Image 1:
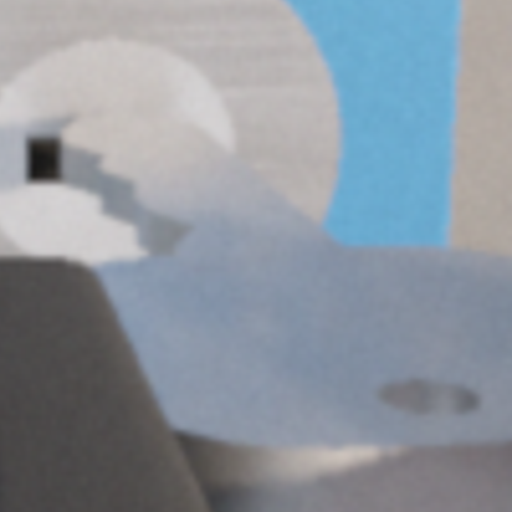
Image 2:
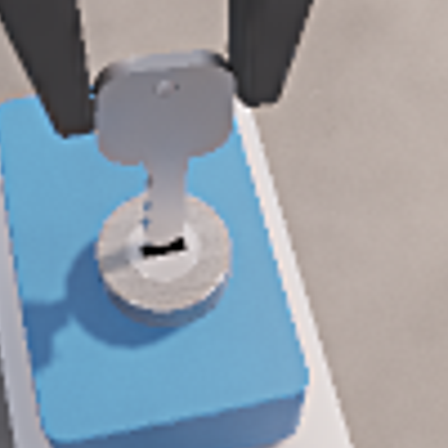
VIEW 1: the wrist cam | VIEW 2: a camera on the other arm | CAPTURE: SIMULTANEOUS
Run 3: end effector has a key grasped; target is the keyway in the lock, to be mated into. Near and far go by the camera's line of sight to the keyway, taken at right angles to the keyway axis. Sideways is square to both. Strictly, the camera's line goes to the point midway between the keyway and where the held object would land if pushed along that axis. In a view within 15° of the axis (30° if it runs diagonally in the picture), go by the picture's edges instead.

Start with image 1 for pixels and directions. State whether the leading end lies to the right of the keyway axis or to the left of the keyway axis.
Right
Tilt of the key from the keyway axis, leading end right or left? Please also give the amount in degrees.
8° left
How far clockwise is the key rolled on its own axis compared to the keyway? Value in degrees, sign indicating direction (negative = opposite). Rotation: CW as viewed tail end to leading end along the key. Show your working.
Across its leading end, its midline runs from [84, 135] to [129, 133]
Matched to the keyway, that would run from [84, 136] to [129, 133]
So it's rolled about 1° clockwise
Answer: 1
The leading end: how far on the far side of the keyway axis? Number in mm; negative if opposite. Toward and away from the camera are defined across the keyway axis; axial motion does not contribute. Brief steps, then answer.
Image 1: leading end at [107, 134], keyway at [105, 157]
Image 2: leading end at [161, 240], keyway at [163, 248]
Let g be the gap along the axis, d the offset away from image 1's camera, and s the offset to the right in image 1
s ≈ 0.6 mm
In image 1 it looks -1.1 mm out along the axis: 0.44 g + 0.9 d = -1.1
In image 2 it looks 1.6 mm out along the axis: 0.44 g - 0.77 d + 0.46 s = 1.6
Solving: g = 0.5 mm, d = -1.5 mm
Answer: -1.5
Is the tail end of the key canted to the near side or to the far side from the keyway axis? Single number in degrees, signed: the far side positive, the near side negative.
-5
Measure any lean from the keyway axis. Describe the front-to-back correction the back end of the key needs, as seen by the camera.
Leaning away from the camera
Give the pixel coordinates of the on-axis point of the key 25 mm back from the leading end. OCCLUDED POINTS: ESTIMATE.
[251, 271]
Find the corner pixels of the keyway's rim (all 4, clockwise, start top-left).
[25, 136], [186, 130], [185, 178], [25, 184]
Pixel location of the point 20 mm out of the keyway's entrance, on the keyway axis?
[182, 319]
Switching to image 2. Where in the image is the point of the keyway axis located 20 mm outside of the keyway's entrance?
[158, 201]
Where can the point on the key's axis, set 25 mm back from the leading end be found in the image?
[163, 161]
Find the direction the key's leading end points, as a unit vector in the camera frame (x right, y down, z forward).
[-0.11, 0.73, 0.67]
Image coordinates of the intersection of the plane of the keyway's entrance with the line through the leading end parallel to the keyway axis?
[161, 241]
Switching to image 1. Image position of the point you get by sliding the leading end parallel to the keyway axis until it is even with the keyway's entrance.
[105, 131]
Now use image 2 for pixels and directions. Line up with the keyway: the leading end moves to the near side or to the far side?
Near side
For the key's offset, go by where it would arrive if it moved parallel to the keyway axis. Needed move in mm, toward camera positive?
1.6 mm
